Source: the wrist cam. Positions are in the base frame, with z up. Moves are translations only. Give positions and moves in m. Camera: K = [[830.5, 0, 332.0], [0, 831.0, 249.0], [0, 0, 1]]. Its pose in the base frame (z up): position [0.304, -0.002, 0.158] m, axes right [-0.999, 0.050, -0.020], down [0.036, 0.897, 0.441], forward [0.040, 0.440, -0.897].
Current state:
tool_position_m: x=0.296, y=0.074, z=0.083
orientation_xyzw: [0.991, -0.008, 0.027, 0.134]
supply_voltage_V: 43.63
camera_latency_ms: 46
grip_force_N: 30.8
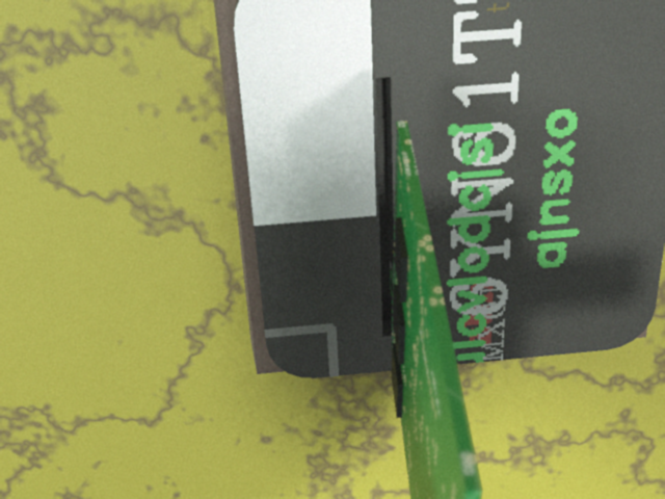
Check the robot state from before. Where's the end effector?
x=0.296, y=0.074, z=0.083
